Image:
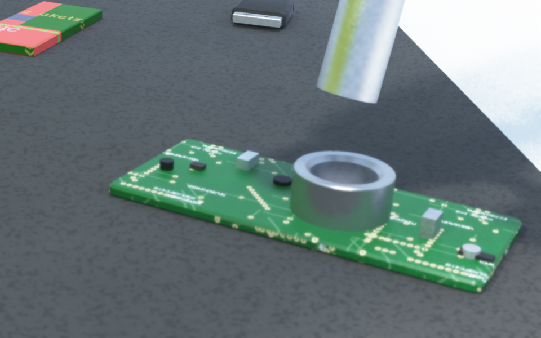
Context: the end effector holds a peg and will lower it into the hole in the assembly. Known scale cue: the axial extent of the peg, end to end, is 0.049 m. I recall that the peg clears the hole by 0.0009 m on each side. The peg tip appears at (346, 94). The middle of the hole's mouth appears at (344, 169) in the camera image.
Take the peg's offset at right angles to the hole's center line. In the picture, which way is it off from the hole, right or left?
left
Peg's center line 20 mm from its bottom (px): (363, 34)

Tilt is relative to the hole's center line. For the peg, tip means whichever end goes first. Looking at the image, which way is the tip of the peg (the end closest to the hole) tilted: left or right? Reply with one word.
left

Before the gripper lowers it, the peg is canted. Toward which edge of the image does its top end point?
Right

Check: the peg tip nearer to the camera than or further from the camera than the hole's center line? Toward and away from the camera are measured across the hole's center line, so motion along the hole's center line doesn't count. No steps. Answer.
Further
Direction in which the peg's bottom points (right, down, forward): [-0.25, 0.95, 0.19]
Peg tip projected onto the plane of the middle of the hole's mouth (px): (340, 149)
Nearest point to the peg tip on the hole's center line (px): (351, 111)
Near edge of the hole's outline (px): (343, 181)

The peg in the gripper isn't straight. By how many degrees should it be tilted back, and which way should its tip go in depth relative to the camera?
11.2°, tip away from the camera
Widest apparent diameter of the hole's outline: 70 px
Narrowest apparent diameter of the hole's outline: 25 px
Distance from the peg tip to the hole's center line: 18.1 mm
